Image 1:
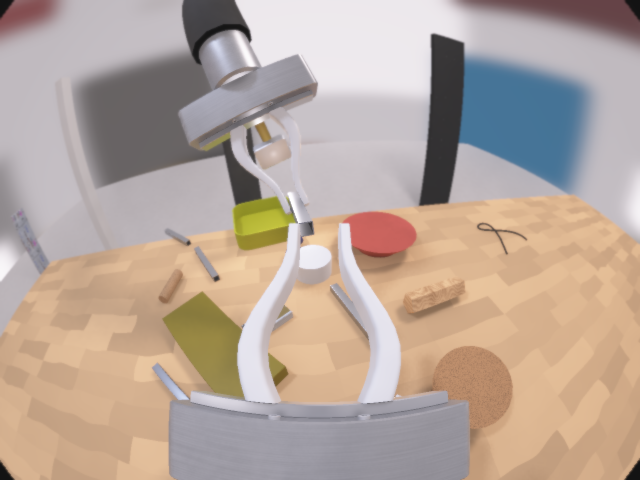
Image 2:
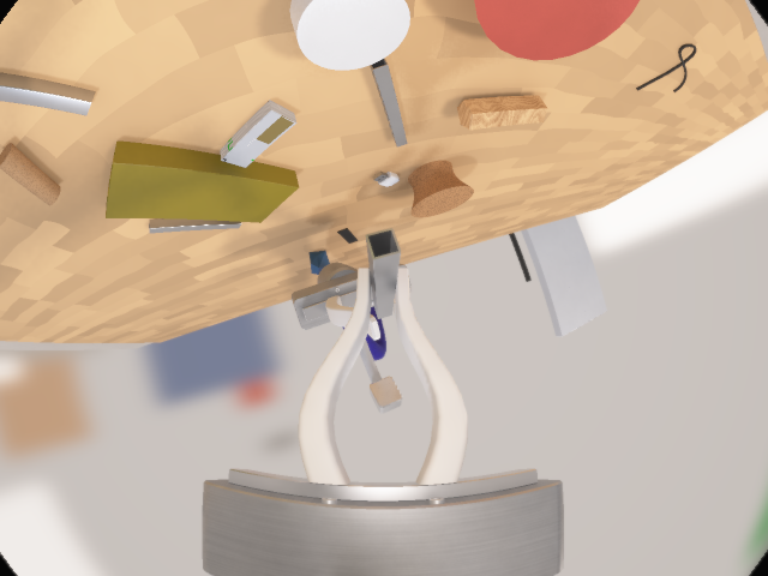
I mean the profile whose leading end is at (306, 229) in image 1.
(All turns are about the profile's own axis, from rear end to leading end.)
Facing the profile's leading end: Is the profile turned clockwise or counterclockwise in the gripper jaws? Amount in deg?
clockwise, 17°
